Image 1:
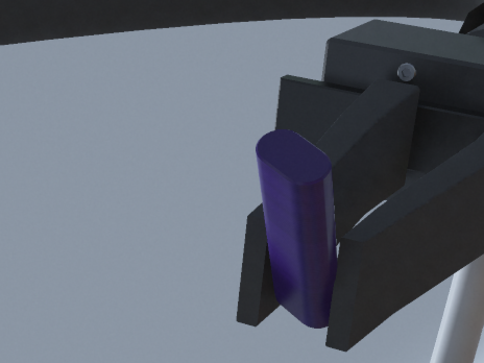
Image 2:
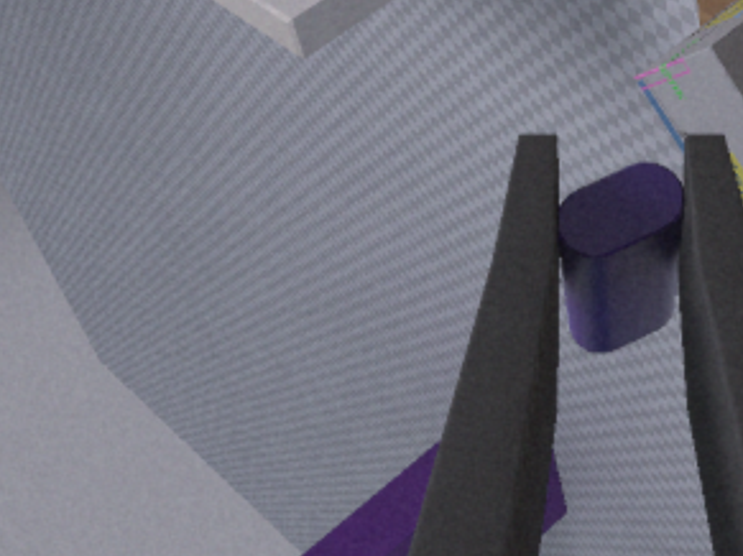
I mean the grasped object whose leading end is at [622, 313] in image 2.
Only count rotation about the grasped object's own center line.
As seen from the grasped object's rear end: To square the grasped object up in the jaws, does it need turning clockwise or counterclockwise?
clockwise
